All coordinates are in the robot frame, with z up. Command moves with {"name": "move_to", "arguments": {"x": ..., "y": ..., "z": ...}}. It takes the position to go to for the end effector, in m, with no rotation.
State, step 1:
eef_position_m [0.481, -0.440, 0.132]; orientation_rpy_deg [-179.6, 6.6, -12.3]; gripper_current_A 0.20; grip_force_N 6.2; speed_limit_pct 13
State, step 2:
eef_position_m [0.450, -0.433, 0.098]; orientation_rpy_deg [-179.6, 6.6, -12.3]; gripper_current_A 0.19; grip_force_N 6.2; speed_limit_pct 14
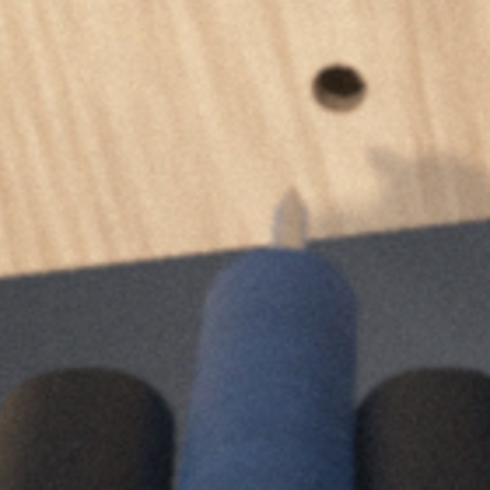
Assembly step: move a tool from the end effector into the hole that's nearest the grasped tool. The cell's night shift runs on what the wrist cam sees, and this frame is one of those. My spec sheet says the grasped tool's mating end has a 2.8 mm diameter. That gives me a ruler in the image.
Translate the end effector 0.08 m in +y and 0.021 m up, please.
{"name": "move_to", "arguments": {"x": 0.450, "y": -0.353, "z": 0.119}}

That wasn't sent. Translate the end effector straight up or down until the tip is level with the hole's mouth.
{"name": "move_to", "arguments": {"x": 0.450, "y": -0.433, "z": 0.081}}

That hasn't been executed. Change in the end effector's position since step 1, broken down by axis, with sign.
[-0.031, 0.007, -0.034]

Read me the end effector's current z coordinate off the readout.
0.098 m
